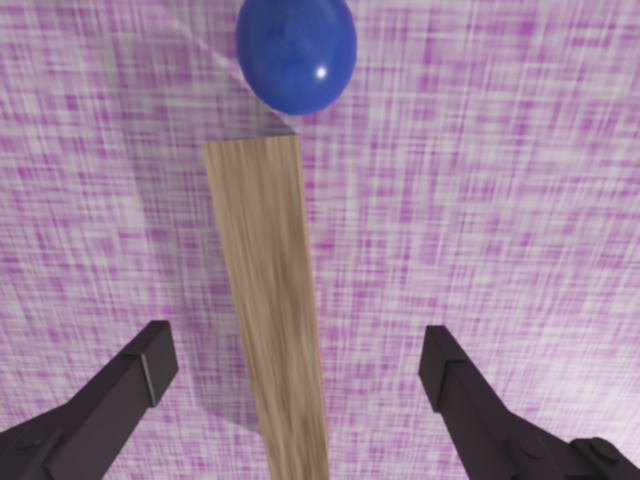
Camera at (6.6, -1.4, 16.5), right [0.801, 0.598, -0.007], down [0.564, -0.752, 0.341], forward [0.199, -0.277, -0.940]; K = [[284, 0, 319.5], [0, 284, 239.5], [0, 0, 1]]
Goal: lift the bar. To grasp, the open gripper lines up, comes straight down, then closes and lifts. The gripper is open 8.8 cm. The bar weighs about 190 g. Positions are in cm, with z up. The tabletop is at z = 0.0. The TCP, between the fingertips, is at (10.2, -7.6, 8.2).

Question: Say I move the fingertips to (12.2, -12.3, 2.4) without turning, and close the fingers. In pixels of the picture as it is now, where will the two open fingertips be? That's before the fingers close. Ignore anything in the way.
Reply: (215, 346) and (359, 348)

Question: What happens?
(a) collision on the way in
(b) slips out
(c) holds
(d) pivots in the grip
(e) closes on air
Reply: c

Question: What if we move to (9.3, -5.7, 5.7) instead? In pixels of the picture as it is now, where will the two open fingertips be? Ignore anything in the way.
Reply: (205, 264) and (417, 267)

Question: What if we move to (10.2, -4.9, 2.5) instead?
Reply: (252, 236) and (420, 239)

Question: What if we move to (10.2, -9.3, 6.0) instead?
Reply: (182, 335) and (378, 339)

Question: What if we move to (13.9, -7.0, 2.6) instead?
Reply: (288, 303) and (444, 305)
